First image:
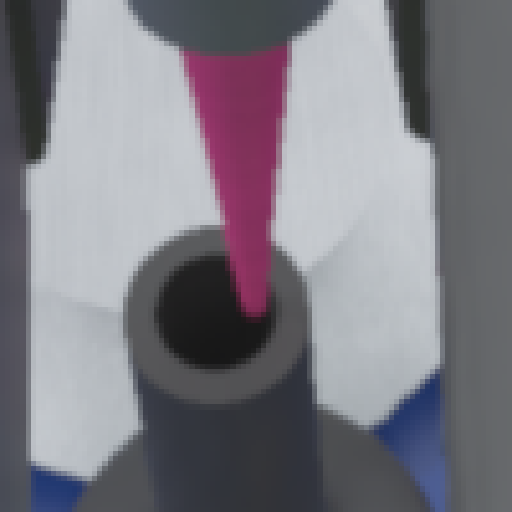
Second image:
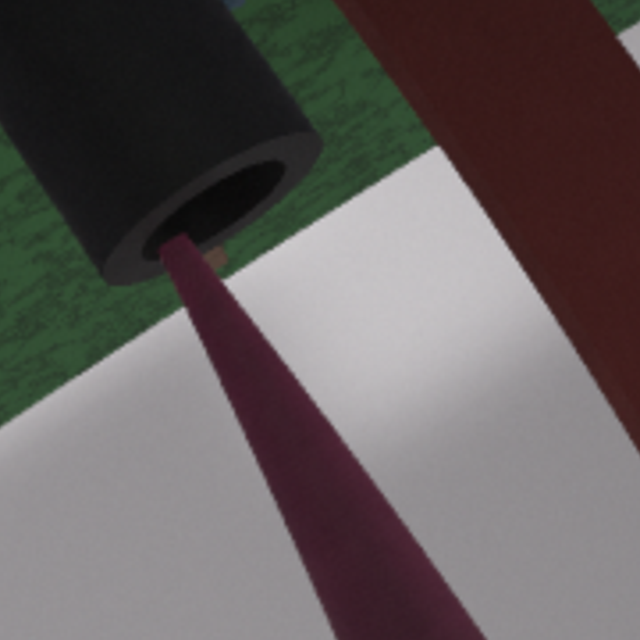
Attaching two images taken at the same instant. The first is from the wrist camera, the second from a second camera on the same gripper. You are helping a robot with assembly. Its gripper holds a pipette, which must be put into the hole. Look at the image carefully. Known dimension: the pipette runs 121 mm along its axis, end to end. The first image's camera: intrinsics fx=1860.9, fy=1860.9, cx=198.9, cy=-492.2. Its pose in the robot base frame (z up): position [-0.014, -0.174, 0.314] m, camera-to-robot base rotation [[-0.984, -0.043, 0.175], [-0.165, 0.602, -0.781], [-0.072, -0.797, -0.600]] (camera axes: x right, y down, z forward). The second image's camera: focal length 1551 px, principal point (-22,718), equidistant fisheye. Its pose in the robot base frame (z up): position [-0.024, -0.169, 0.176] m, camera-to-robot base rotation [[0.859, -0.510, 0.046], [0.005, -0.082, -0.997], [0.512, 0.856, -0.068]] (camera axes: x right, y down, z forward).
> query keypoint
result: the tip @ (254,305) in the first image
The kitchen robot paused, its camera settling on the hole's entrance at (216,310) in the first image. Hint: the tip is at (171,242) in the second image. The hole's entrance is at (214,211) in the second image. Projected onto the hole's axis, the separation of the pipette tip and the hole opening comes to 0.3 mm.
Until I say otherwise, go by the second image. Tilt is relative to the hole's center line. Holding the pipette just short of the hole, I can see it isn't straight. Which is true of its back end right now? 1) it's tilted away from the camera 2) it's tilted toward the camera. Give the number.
1
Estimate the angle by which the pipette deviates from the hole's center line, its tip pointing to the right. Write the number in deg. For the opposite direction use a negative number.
1.7
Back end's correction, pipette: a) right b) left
a
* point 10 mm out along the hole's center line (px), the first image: (209,251)
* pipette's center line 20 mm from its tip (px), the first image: (244,158)
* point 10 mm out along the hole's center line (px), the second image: (294,331)
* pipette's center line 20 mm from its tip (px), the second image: (324,494)
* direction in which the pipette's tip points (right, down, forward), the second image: [-0.52, -0.85, -0.06]
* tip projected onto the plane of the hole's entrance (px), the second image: (168,238)
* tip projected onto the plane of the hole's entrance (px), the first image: (255,307)
